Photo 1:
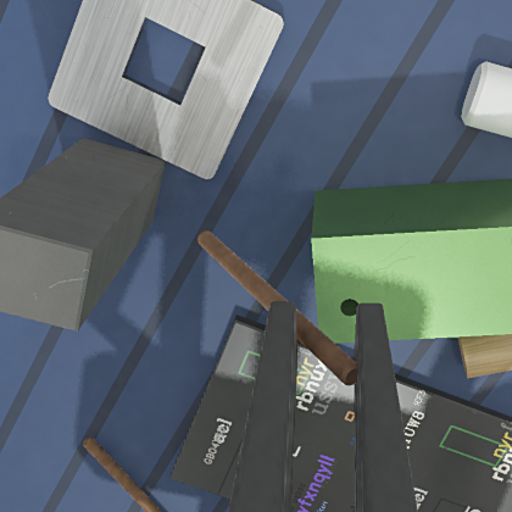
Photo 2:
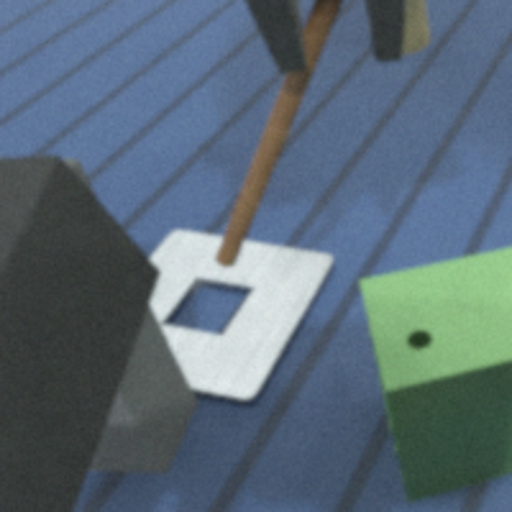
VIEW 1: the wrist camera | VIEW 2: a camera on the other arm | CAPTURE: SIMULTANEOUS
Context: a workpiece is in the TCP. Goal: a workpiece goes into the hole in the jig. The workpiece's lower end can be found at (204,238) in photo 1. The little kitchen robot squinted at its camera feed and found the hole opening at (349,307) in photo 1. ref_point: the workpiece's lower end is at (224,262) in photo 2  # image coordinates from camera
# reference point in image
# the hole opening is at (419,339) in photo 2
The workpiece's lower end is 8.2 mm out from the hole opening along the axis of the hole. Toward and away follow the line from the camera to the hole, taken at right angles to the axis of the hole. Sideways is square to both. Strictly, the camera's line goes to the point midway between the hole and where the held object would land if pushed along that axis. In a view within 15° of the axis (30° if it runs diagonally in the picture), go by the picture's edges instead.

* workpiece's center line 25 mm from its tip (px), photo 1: (246,276)
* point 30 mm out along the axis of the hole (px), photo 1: (352,365)
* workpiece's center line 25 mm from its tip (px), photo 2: (262,167)
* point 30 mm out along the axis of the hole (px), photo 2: (404,223)
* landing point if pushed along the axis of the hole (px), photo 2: (235,290)
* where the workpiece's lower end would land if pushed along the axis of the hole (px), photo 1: (210,226)

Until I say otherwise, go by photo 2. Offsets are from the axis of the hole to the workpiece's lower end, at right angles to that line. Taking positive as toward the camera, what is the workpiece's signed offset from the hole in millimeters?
-26.2 mm

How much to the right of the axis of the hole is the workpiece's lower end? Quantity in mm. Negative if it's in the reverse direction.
-32.3

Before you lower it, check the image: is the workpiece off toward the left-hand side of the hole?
Yes

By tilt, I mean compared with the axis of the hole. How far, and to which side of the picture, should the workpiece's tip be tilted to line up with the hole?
29° to the right

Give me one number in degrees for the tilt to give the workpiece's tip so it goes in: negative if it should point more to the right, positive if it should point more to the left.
-29°
